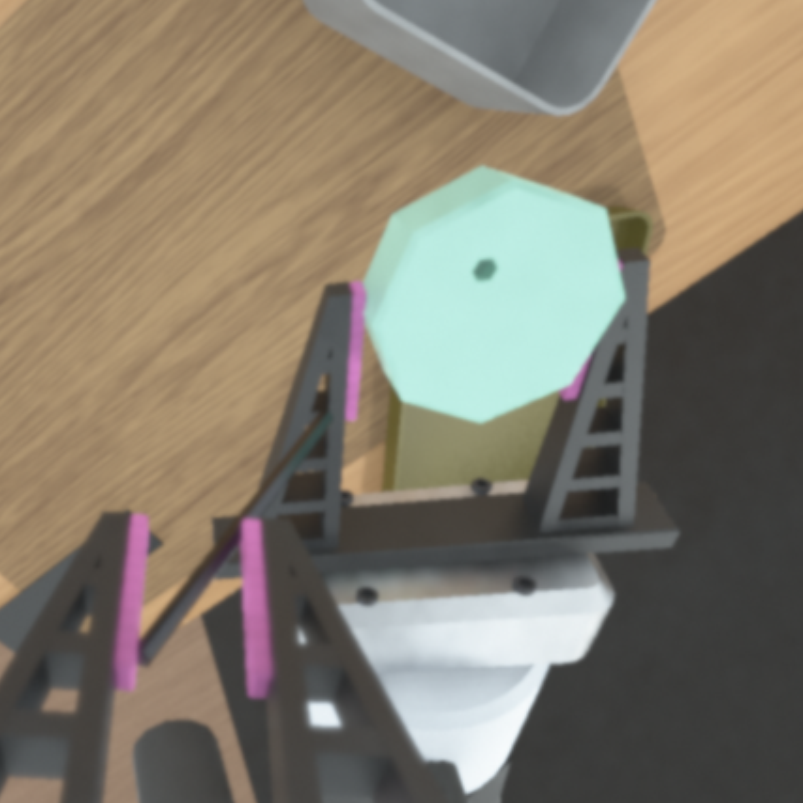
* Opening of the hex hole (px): (484, 270)
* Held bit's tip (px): (325, 416)
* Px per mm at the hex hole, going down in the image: 6.7
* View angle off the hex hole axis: 24°
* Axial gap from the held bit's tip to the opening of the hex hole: 3.2 mm
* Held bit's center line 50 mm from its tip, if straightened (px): (389, 592)
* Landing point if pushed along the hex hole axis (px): (323, 409)
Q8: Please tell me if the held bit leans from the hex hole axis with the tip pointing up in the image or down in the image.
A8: Up
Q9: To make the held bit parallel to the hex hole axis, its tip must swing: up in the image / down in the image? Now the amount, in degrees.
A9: Down, 7°
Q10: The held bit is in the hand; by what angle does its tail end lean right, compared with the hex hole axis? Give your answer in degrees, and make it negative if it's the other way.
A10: -28
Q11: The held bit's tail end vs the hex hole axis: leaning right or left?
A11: Left
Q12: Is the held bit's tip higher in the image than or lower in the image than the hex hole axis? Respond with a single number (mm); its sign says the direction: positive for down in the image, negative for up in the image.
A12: +24.4
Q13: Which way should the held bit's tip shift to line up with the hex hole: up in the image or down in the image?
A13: Up
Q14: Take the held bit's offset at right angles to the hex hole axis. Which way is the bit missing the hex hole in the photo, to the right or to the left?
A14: It's missing it to the left.
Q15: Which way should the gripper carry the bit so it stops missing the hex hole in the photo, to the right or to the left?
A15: It should carry it to the right.
